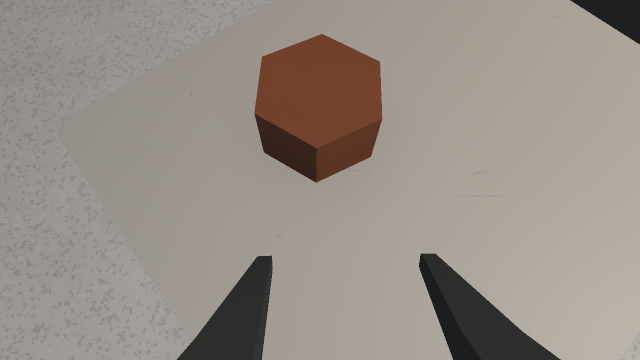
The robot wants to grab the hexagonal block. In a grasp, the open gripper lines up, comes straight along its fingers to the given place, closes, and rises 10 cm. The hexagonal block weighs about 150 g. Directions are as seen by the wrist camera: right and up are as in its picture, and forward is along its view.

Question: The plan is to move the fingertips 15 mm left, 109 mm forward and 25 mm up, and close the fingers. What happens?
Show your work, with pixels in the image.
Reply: Open fingertips: (270, 178) and (343, 177)
Their height above the table: 7 mm
Way in: clear.
The fingers overlap it by 1 mm from their tips.
They only catch its edge, so the first finger pushes it aside.
Answer: A finger catches its edge, and pushes it aside.

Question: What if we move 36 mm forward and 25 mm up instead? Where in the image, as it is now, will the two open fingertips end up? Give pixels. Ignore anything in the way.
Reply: (284, 176) and (394, 175)

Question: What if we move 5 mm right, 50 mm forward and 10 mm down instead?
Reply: (298, 258) and (399, 256)

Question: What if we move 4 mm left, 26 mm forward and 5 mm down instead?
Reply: (270, 258) and (389, 256)

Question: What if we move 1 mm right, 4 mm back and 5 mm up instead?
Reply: (275, 247) and (427, 244)
